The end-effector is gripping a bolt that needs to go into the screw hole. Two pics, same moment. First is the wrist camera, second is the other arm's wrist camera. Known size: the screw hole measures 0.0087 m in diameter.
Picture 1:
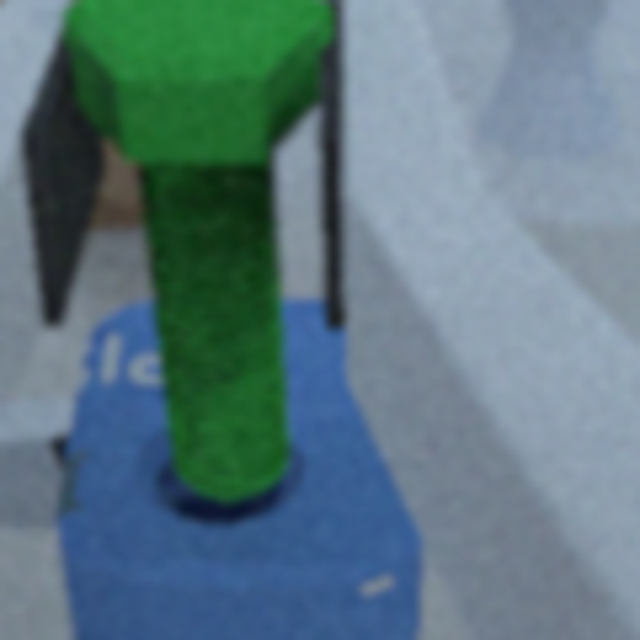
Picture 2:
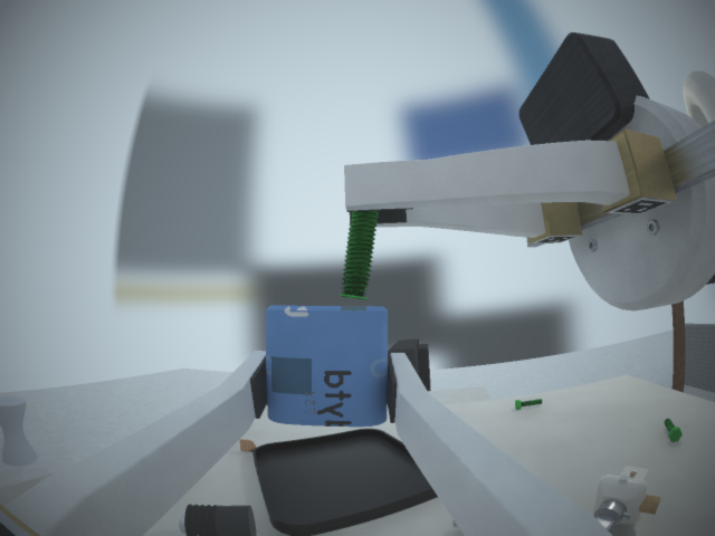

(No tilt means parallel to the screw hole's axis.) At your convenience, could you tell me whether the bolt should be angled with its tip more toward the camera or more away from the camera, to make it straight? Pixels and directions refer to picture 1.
Toward
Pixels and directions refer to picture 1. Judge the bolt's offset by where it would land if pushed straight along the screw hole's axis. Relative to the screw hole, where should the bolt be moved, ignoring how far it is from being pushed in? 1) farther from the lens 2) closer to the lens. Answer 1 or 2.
1
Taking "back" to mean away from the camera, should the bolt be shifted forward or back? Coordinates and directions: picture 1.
back
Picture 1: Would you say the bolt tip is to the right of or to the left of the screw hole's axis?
Right
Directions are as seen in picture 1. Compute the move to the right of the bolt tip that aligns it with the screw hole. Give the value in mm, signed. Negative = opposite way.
-0.9
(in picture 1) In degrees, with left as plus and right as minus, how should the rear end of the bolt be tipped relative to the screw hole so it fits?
-2°
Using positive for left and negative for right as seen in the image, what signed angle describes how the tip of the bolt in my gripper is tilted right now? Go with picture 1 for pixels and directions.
-2°
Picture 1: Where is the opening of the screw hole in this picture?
(219, 467)
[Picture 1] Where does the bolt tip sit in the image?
(231, 456)
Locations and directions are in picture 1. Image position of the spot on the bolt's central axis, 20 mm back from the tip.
(212, 238)
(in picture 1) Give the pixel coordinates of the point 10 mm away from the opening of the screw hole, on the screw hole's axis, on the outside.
(213, 356)
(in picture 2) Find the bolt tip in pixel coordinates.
(353, 298)
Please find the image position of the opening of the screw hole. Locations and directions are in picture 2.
(347, 306)
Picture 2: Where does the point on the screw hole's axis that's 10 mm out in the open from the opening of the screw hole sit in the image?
(348, 270)
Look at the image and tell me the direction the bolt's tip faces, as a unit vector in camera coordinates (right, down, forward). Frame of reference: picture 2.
[-0.13, 0.99, -0.11]
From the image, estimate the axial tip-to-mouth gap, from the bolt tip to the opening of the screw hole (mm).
2.4
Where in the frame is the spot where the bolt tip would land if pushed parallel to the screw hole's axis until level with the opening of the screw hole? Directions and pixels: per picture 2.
(353, 306)
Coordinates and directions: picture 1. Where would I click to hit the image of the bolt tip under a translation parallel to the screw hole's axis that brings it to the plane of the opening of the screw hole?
(232, 481)
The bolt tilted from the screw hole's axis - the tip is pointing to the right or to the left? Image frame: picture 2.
Left
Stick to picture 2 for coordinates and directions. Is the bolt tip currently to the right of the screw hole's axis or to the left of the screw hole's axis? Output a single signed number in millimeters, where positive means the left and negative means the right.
-1.5
